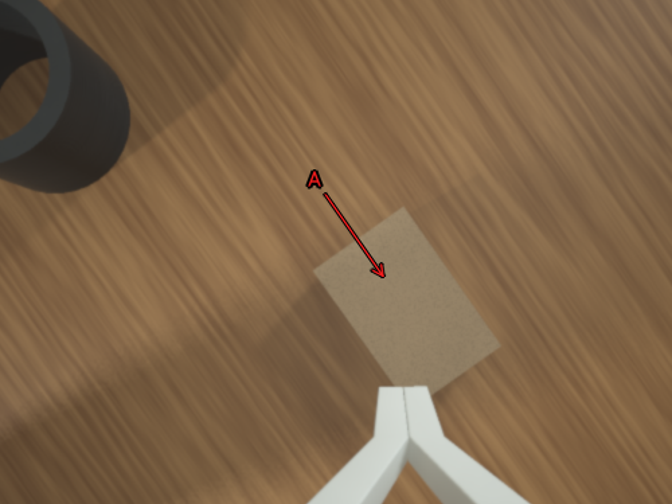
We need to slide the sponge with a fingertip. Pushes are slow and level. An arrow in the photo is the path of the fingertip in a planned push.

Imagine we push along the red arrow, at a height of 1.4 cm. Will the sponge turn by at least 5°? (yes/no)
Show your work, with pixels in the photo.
The push goes from (325, 194) to (382, 276).
In the photo, it goes mostly down.
The center of mass is at (405, 308).
The push's line passes through the center of mass.
Pushing down, through the center of mass, slides it with almost no turn.
Answer: no
